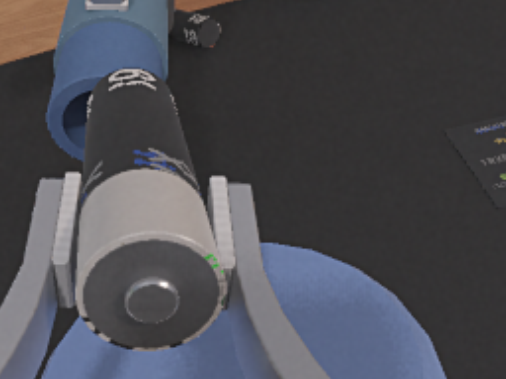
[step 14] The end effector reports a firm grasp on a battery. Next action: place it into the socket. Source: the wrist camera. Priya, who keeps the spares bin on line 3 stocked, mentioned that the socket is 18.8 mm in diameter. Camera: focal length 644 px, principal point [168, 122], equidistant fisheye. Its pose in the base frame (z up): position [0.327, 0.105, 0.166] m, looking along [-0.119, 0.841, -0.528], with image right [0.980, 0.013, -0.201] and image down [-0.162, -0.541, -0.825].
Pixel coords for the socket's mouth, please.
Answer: [104, 123]
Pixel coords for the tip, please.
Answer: [130, 108]
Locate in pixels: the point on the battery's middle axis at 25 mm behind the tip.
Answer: [136, 158]
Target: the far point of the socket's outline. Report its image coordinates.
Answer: [101, 155]
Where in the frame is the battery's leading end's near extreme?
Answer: [134, 67]
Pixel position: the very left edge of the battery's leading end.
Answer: [87, 105]
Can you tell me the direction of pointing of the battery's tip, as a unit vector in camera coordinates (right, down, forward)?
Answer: [-0.09, -0.37, 0.93]
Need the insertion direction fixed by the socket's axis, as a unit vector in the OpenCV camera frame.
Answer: [-0.01, -0.62, 0.78]
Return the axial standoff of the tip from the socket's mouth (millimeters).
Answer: 3 mm
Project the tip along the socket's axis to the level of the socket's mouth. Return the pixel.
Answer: [131, 99]
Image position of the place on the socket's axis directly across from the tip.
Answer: [103, 133]
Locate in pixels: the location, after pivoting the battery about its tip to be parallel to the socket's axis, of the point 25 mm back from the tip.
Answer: [126, 192]
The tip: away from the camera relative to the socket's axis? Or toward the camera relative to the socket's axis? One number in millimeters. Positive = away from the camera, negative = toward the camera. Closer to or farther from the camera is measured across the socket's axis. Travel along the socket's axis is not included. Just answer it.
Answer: -7
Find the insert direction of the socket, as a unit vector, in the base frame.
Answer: [0.00, 0.99, 0.10]
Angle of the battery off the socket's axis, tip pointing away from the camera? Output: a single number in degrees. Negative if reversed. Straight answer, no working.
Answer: 17
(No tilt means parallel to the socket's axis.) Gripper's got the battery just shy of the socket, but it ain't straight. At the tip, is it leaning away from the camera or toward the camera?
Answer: Away
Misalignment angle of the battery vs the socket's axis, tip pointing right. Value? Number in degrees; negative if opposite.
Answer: -3
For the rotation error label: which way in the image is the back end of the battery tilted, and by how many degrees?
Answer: Right, 3°
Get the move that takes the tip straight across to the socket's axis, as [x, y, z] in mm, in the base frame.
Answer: [-7.6, 0.6, -5.3]
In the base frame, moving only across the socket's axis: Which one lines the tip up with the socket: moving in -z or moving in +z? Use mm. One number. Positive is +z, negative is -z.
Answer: -5
